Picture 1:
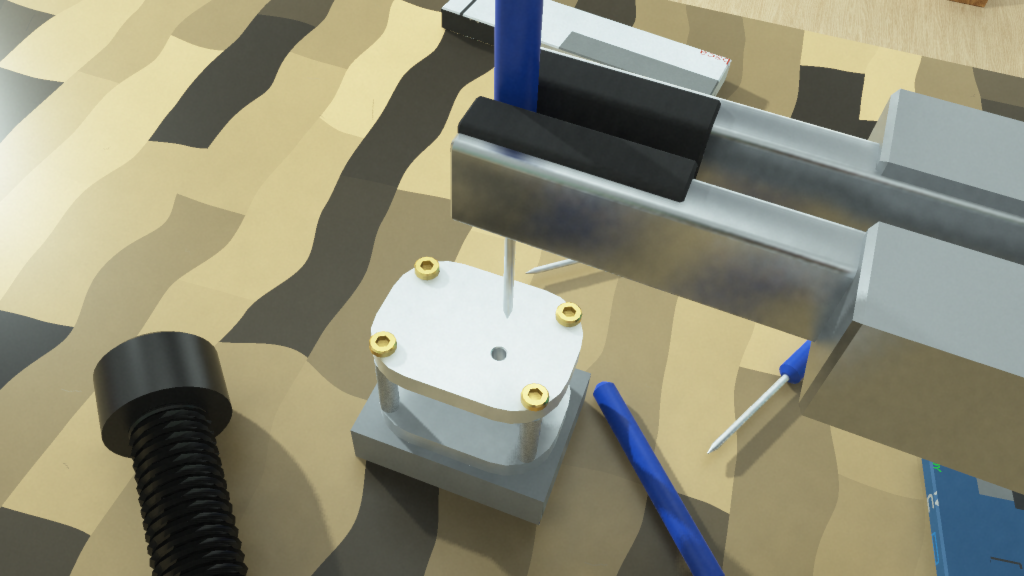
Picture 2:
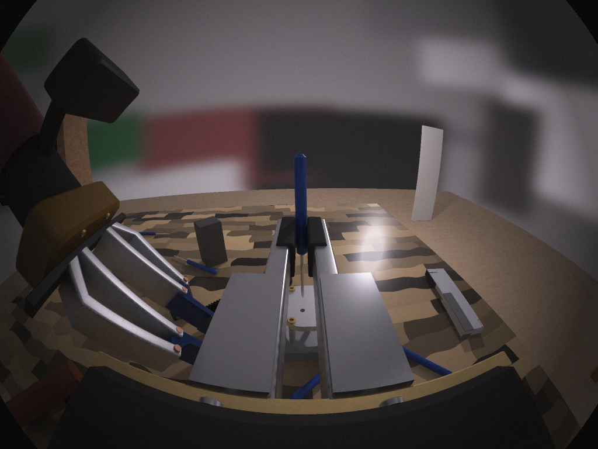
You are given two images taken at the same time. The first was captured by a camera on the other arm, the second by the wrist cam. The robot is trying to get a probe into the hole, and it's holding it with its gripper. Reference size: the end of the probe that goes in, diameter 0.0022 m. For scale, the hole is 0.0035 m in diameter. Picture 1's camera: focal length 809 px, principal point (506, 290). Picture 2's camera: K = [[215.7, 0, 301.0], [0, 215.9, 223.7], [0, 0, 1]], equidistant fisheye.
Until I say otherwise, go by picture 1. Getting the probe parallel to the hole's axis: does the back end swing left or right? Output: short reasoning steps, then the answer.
Bottom at (507, 318)
50 mm back along its center line: (513, 142)
If it were straight, that would be at (523, 141)
The difference has a component of 8.9 px left
At about 5.92 px/mm, that's 8.9 / 5.92 = 1.5 mm
Its back end leans asin(1.5 / 50) = 2° that way, so its bottom points right
Answer: right
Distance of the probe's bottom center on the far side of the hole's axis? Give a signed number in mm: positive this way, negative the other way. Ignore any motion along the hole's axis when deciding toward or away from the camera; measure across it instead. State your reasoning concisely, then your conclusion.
Picture 1: bottom at (507, 318), hole at (499, 353)
Picture 2: bottom at (302, 298), hole at (302, 310)
Let g be the gap along the axis, d the offset away from picture 1's camera, and s the offset to the right in picture 1
s ≈ 1.2 mm
In picture 1 it looks 7.8 mm out along the axis: 0.56 g + 0.83 d = 7.8
In picture 2 it looks 0.3 mm across the axis (right is positive): 0.95 d + 0.32 s = 0.3
Solving: g = 14.1 mm, d = -0.1 mm
Answer: -0.1
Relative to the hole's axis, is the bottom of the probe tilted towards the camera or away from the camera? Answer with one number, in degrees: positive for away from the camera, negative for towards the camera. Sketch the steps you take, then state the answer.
Bottom at (507, 318)
50 mm back along its center line: (513, 142)
If it were straight, that would be at (523, 141)
The difference has a component of 1.8 px towards the camera
At about 3.94 px/mm, that's 1.8 / 3.94 = 0.5 mm
Its back end leans asin(0.5 / 50) = 1° that way, so its bottom points away from the camera
Answer: 1
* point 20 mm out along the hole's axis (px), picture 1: (503, 300)
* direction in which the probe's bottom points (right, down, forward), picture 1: [-0.02, 0.62, 0.79]
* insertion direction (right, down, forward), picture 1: [-0.05, 0.62, 0.78]
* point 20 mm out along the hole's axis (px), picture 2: (302, 291)
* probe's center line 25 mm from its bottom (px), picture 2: (302, 270)
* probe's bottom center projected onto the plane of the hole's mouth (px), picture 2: (302, 311)
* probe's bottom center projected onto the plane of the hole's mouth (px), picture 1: (504, 354)
